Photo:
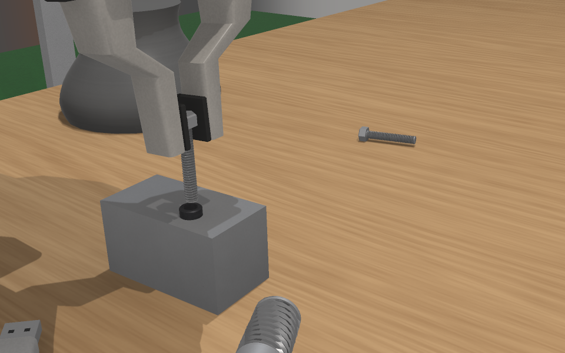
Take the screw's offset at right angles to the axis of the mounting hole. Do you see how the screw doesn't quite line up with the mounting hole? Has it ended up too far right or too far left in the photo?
It's ended up too far right.

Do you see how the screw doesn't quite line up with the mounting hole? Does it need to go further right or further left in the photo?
It needs to go further left.

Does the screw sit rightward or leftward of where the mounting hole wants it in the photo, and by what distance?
Rightward, 1 mm
